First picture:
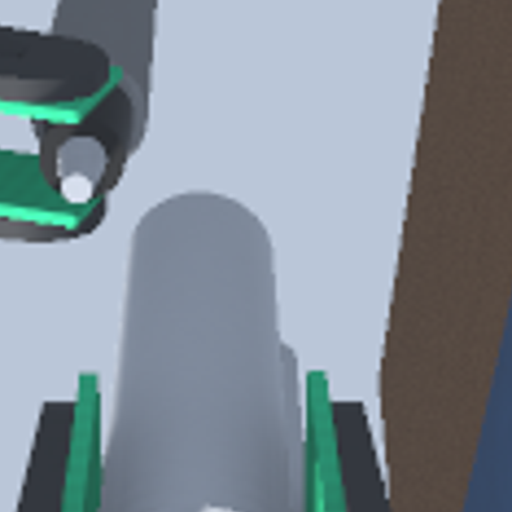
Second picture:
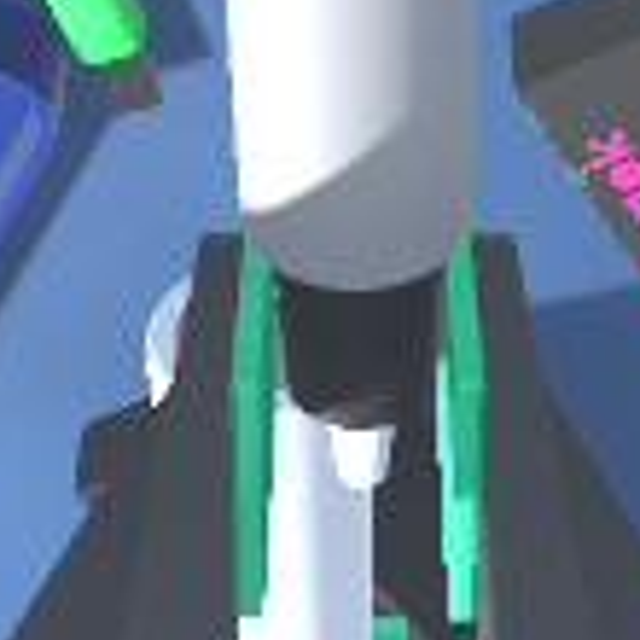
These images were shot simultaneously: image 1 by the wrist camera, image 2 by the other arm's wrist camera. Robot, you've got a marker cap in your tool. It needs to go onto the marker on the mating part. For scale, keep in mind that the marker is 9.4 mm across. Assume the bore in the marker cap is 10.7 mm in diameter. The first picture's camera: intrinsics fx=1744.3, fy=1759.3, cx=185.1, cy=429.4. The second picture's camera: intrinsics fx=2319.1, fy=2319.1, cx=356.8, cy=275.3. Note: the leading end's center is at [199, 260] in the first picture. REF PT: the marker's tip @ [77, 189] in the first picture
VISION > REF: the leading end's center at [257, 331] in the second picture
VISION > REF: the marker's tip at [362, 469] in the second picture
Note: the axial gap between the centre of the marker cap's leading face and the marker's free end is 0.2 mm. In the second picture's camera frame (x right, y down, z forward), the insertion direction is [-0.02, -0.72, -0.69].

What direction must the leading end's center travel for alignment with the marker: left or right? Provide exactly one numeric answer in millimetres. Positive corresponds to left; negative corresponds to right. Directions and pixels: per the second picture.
-6.0
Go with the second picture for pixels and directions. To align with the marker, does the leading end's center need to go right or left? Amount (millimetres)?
Right, 6.0 mm
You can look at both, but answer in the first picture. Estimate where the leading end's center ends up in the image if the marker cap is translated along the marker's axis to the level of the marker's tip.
[199, 259]
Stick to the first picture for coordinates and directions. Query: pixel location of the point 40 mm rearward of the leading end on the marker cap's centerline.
[196, 476]
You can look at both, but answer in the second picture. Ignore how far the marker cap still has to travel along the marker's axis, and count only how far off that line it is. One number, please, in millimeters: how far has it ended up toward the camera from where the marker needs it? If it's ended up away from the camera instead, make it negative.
-12.1 mm
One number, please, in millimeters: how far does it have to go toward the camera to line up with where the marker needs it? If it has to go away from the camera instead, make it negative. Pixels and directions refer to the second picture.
+12.1 mm
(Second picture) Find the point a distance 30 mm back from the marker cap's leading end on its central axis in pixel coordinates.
[275, 627]
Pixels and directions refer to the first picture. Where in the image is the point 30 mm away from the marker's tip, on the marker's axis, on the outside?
[53, 329]
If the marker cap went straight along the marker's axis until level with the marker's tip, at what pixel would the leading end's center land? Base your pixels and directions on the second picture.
[257, 328]
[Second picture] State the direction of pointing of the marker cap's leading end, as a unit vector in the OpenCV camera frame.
[-0.01, -0.73, -0.69]
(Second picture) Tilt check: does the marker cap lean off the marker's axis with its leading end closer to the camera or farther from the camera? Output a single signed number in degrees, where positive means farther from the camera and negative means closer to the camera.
0
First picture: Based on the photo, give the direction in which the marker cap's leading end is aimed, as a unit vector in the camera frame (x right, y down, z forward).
[0.01, -0.49, 0.87]
